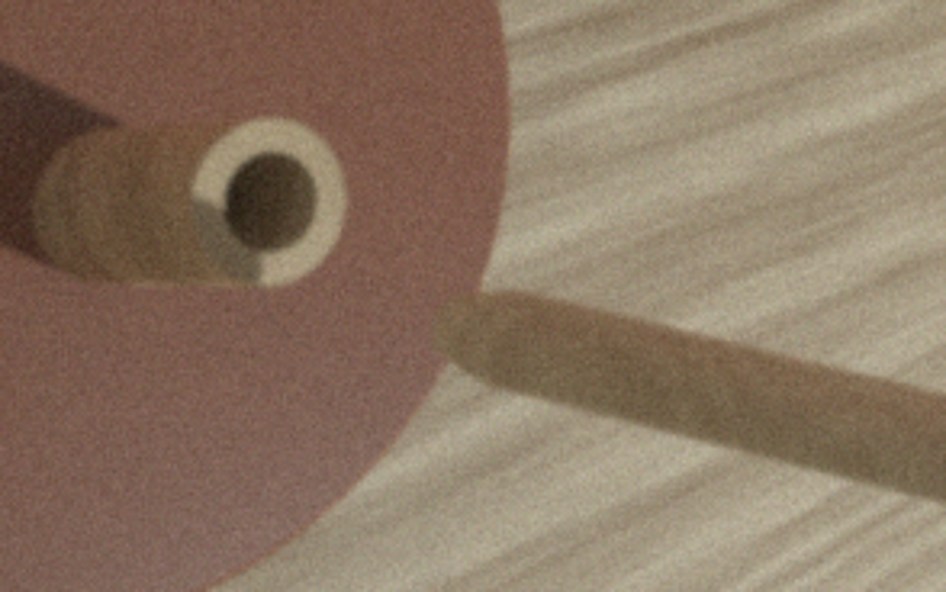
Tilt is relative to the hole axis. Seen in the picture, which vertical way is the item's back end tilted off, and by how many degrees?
Down, 11.8°

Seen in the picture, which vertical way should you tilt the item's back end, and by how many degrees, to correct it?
Up, 11.8°

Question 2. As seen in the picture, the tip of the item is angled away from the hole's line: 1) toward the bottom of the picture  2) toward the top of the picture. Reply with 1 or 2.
2

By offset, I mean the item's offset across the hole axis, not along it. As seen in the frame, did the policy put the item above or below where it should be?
Below

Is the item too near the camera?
No

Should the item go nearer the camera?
Yes

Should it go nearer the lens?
Yes

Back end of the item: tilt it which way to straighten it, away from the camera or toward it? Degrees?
Toward the camera, 16.3°

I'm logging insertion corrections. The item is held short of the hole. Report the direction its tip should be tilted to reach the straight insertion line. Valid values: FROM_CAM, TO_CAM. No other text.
FROM_CAM
